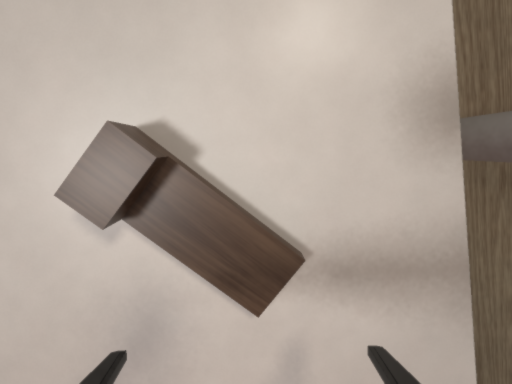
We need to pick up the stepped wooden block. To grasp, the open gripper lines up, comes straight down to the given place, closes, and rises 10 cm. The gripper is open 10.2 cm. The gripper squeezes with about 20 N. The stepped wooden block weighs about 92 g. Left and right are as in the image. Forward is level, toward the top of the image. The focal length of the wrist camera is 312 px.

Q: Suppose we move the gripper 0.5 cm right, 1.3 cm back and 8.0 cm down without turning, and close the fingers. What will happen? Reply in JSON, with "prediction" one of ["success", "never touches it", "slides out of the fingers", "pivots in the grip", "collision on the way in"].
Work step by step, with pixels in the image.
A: Open fingertips: (181, 294) and (329, 292)
Their height above the table: 0.7 cm
Way in: clear.
The fingers overlap it by 0.9 cm from their tips.
They meet a corner or a slope.
That's too steep for friction to hold.
Answer: {"prediction": "slides out of the fingers"}

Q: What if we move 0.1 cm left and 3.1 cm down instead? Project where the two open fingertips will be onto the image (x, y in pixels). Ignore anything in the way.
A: (147, 315) and (342, 312)

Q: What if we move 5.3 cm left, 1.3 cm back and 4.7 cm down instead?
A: (65, 324) and (244, 320)
